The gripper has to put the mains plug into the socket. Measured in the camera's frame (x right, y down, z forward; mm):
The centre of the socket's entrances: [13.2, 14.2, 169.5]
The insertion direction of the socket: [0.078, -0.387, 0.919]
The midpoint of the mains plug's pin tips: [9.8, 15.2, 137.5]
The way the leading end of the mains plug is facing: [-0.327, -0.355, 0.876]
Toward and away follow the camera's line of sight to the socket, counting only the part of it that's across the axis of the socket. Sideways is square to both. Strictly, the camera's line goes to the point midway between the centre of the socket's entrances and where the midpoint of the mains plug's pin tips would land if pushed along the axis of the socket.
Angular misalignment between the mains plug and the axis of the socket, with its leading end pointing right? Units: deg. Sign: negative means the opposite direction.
-24
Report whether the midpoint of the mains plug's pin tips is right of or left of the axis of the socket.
Left
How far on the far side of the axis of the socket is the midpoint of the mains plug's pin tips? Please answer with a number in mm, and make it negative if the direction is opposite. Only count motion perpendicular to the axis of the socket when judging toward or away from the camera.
-12
